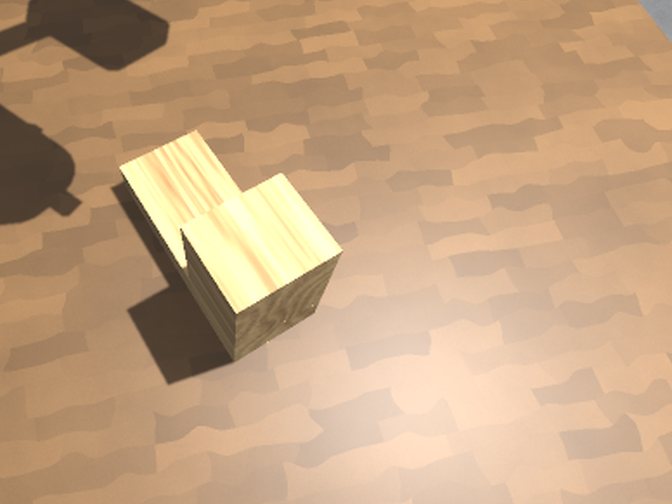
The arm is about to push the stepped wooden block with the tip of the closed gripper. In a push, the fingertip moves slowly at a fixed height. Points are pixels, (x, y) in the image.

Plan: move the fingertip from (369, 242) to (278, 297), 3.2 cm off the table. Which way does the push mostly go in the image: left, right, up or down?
left

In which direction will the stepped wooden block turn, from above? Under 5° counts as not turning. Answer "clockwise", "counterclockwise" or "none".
clockwise
